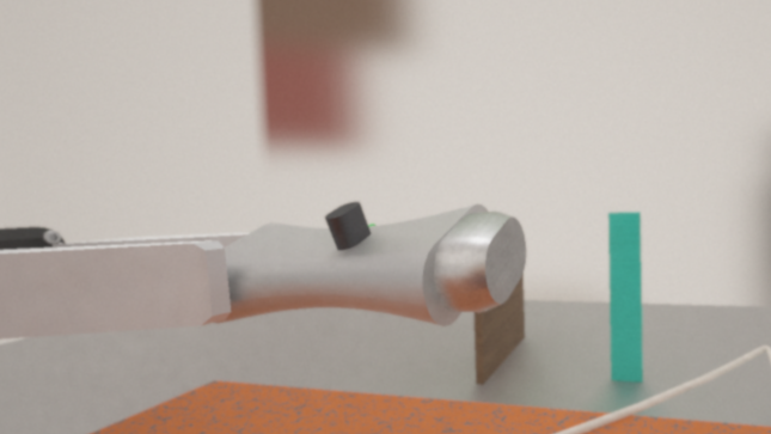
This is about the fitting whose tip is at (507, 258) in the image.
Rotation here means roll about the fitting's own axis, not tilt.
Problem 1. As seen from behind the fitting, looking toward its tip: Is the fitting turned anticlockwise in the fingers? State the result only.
no
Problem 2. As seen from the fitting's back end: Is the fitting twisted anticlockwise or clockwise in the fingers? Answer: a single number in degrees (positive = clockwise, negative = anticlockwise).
22
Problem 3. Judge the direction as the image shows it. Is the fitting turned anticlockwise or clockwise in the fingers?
anticlockwise
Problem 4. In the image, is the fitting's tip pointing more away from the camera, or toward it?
toward
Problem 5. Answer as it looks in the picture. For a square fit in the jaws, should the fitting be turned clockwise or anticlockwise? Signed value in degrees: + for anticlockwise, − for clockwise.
-22
